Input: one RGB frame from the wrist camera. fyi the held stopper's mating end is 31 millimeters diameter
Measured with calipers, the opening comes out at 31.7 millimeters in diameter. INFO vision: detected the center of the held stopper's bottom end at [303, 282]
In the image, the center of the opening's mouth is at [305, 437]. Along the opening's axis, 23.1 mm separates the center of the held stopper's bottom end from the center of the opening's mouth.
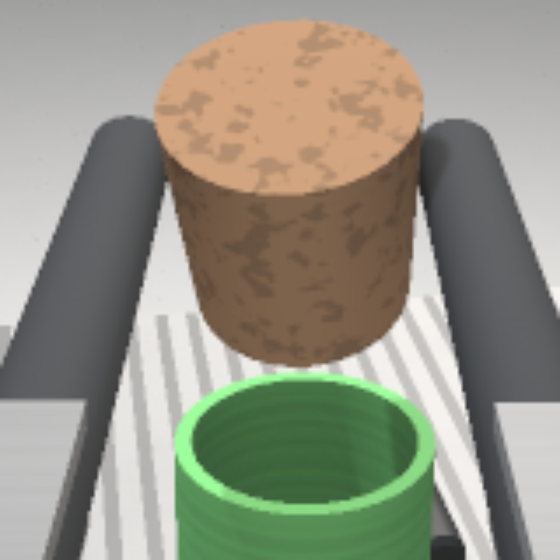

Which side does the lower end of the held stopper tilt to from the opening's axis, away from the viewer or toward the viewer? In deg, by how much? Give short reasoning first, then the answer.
If it were straight, the held stopper would be seen about 64° from end-on
It's seen about 43° from end-on
Its top leans 64 - 43 = 21° toward the viewer, so its lower end points away from the viewer
Final answer: away, 21°

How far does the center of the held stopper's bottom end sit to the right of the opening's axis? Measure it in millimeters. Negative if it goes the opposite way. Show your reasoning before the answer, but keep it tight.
Lower end at [303, 282], opening at [305, 437]
Gap along the axis ≈ 23.1 mm
Pushed straight in, it lands at [301, 432]
Its miss has a component of 3.7 px to the left
Scale that way ≈ 7.15 px/mm
Offset = 3.7 / 7.15 = 0.5 mm
Final answer: -0.5

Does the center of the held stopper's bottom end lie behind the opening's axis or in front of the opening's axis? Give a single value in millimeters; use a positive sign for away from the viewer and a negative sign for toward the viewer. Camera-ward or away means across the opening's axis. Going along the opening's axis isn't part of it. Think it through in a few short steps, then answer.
Lower end at [303, 282], opening at [305, 437]
Gap along the axis ≈ 23.1 mm
Pushed straight in, it lands at [301, 432]
Its miss has a component of 4.6 px away from the viewer
Scale that way ≈ 3.9 px/mm
Offset = 4.6 / 3.9 = 1.2 mm
Final answer: 1.2
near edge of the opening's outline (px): [304, 504]
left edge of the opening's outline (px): [191, 436]
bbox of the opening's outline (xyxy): [191, 379, 418, 504]
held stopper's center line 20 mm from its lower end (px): [294, 174]
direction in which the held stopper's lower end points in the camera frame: [0.04, 0.79, 0.62]
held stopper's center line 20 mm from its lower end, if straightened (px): [304, 144]
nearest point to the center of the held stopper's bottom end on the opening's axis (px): [307, 286]
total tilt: 22°
